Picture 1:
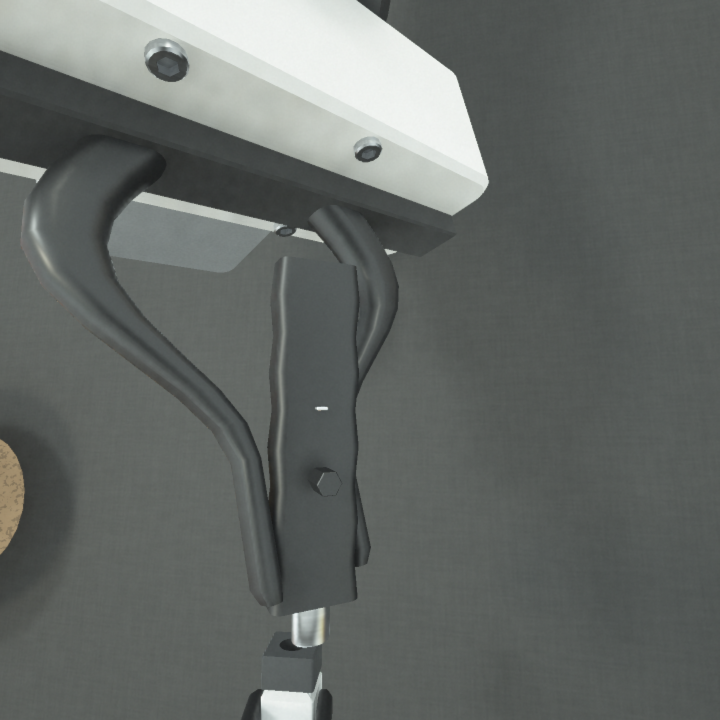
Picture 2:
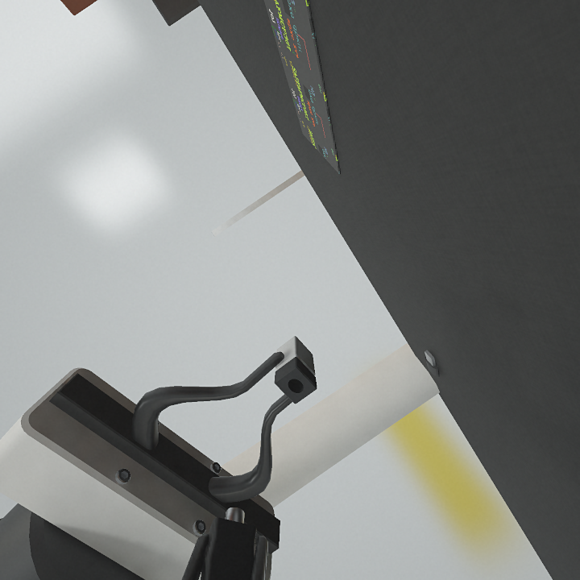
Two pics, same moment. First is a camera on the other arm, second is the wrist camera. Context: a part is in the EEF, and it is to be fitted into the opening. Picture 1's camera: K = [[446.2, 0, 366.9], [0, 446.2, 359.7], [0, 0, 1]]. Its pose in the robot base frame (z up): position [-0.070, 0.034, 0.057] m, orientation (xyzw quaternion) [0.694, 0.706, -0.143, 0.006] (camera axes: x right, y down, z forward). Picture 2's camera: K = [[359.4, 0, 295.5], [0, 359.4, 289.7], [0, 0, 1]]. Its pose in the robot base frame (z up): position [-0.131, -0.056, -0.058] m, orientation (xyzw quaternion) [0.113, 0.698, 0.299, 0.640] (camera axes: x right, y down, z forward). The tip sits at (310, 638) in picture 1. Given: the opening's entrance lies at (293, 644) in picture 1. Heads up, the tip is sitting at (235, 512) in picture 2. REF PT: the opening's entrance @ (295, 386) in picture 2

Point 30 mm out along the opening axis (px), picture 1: (294, 499)
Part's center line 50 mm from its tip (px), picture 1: (315, 280)
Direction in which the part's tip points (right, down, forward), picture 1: [-0.01, 1.00, -0.07]
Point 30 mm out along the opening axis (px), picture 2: (298, 458)
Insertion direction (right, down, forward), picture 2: [-0.02, -0.31, 0.95]
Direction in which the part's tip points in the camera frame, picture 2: [-0.05, -0.29, 0.96]
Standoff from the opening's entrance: 20 mm
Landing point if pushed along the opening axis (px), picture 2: (243, 459)

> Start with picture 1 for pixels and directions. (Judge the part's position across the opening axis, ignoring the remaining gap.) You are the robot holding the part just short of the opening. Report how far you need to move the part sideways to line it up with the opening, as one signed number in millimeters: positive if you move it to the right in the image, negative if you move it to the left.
-3 mm

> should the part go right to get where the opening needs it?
no

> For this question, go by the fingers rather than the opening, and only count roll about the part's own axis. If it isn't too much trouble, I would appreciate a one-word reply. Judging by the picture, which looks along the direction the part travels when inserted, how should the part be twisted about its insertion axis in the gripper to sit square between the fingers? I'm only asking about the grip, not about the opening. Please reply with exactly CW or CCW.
CCW

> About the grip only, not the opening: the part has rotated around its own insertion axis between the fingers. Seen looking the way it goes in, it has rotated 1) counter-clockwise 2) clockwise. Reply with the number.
2

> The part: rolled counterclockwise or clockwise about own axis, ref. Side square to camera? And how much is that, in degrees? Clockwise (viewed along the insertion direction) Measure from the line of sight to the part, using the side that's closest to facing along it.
Counterclockwise, 18°

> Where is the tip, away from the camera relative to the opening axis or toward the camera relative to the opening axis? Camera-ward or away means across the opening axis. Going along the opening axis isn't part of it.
Toward

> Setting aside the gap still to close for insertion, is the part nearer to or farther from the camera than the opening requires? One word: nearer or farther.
nearer

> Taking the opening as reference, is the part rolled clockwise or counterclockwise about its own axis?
Counterclockwise

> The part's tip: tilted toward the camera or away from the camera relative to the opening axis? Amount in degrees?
Toward, 2°
